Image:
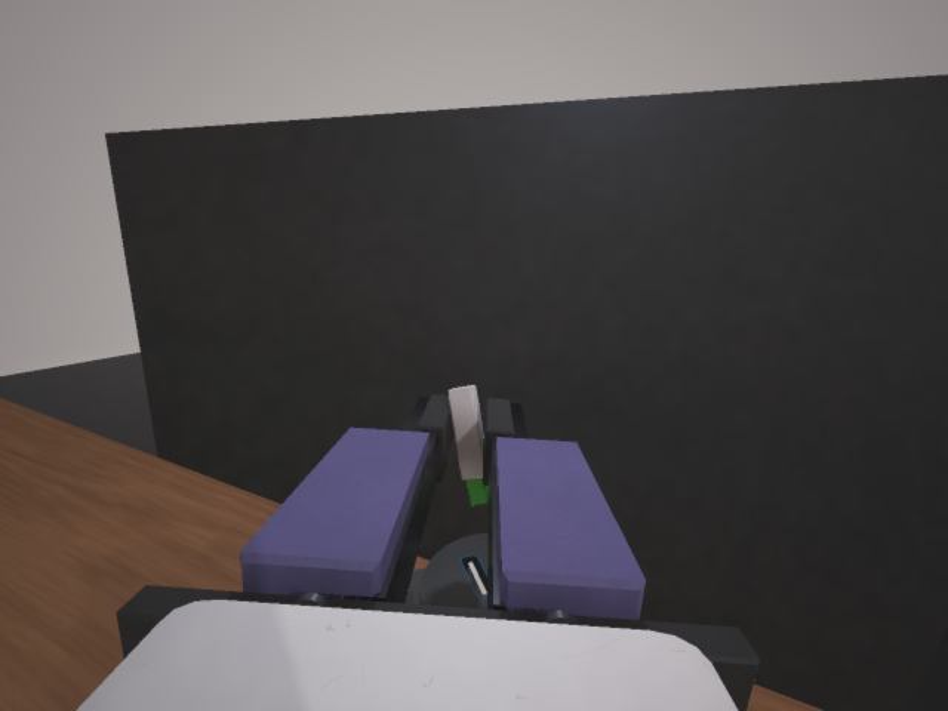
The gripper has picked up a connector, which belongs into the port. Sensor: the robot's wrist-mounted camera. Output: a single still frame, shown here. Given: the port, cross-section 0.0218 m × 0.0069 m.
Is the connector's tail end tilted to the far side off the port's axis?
Yes
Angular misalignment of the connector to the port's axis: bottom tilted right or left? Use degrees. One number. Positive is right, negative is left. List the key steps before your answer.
Bottom at [480, 495]
30 mm back along its center line: [467, 417]
If it were straight, that would be at [485, 422]
The difference has a component of 19.3 px left
At about 2.7 px/mm, that's 19.3 / 2.7 = 7.1 mm
Its tail end leans asin(7.1 / 30) = 14° that way, so its bottom points right
=> 14
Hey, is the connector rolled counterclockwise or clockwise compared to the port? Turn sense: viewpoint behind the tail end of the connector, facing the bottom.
Clockwise
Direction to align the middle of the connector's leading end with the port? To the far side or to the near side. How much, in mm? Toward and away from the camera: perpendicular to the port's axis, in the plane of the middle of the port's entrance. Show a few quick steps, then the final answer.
Bottom at [480, 495], port at [477, 575]
Gap along the axis ≈ 35.8 mm
Pushed straight in, it lands at [474, 573]
Its miss has a component of 2.0 px to the far side
Scale that way ≈ 1.91 px/mm
Offset = 2.0 / 1.91 = 1.0 mm
=> 1.0 mm to the near side
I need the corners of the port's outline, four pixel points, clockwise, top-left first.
[460, 558], [475, 555], [495, 595], [478, 599]
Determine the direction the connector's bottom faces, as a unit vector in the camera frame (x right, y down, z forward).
[0.16, 0.99, -0.03]
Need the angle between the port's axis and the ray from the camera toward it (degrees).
47
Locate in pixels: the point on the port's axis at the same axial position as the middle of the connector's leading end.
[483, 497]
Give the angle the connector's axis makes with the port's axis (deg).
22
